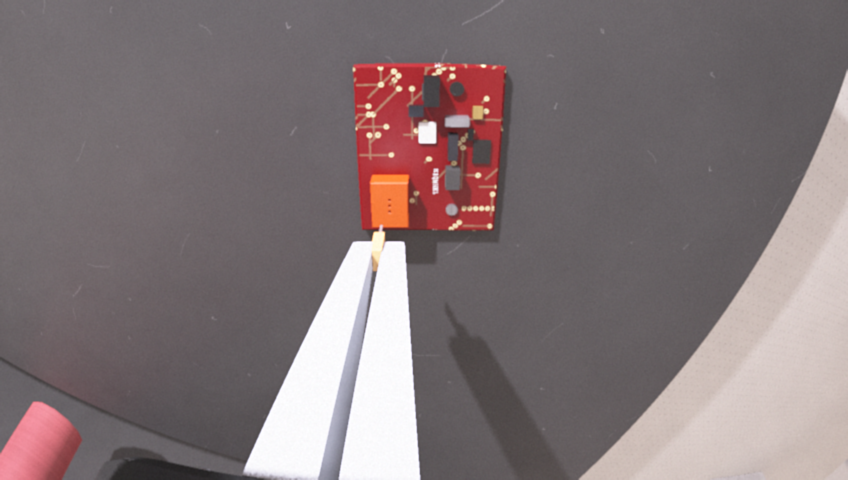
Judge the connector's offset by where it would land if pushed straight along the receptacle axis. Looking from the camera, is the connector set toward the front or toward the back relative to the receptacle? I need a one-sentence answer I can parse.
It is set toward the back.
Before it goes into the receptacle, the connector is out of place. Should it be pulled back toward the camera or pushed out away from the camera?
Pulled back
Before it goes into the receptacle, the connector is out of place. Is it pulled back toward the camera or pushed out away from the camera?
Pushed out
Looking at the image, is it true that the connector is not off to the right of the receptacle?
Yes
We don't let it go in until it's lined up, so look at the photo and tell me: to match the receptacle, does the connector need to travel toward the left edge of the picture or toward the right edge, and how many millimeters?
Toward the right edge, 1.4 mm
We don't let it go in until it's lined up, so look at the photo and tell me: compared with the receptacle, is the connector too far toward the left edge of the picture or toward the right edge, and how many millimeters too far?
Toward the left edge, 1.4 mm
